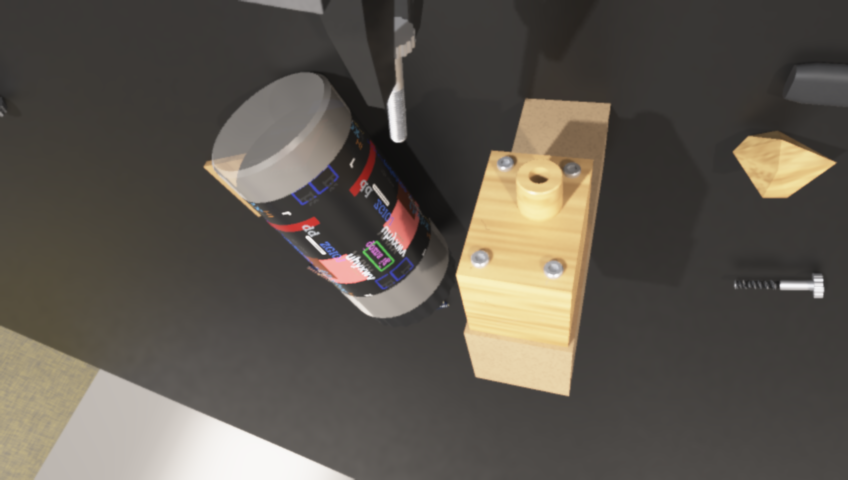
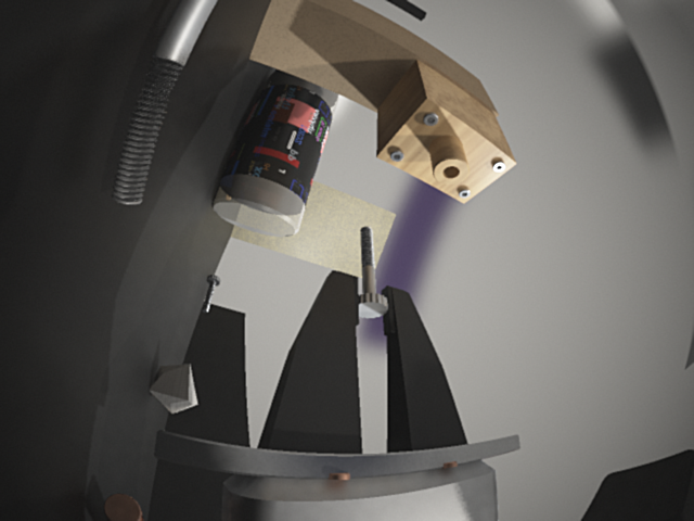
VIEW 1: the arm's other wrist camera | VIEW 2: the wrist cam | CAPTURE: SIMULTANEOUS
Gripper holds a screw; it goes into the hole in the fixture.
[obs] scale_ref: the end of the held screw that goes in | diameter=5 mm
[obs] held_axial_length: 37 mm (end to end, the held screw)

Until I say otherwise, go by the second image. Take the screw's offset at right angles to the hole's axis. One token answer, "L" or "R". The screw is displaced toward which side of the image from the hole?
L

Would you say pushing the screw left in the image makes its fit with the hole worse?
Yes

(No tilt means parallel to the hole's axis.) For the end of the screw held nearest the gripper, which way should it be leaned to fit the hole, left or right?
left

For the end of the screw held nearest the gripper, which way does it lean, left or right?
right

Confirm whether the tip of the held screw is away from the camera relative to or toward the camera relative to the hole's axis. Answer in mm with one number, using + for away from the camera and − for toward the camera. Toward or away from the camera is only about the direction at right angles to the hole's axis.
28.7

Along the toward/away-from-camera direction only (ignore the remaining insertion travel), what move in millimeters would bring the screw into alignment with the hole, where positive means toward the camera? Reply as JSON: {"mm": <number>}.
{"mm": 28.7}

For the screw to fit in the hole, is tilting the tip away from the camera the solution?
No

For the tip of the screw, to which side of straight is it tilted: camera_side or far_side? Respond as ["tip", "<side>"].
["tip", "far_side"]
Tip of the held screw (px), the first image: (398, 136)
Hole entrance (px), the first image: (539, 175)
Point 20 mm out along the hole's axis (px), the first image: (538, 121)
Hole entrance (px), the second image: (451, 172)
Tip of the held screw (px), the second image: (366, 230)
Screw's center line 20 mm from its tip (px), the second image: (368, 269)
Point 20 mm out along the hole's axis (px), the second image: (460, 219)
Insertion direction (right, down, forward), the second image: [0.08, -0.87, 0.49]
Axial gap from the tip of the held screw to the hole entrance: 2.2 mm
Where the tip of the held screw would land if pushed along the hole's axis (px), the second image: (366, 225)
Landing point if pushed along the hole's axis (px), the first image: (400, 141)
